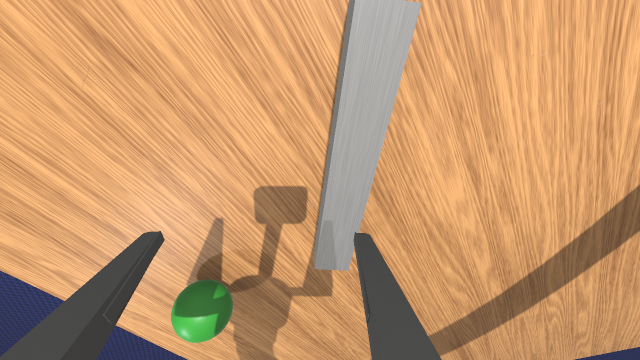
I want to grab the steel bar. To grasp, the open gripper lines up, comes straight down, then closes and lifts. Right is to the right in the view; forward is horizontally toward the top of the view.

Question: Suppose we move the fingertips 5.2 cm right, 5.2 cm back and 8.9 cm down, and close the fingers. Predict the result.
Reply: It swings in the fingers, since they grip too far from its center of mass.

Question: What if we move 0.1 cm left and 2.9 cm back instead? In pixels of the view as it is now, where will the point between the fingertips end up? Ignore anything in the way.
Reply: (264, 273)

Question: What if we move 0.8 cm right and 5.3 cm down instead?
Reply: (286, 173)

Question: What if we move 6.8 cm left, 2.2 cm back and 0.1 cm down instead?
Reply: (134, 264)

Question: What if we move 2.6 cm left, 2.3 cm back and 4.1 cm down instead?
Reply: (235, 213)

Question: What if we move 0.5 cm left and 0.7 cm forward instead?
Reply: (247, 225)

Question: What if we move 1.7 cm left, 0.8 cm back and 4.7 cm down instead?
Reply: (247, 188)

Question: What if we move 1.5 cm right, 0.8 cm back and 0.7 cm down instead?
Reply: (293, 236)
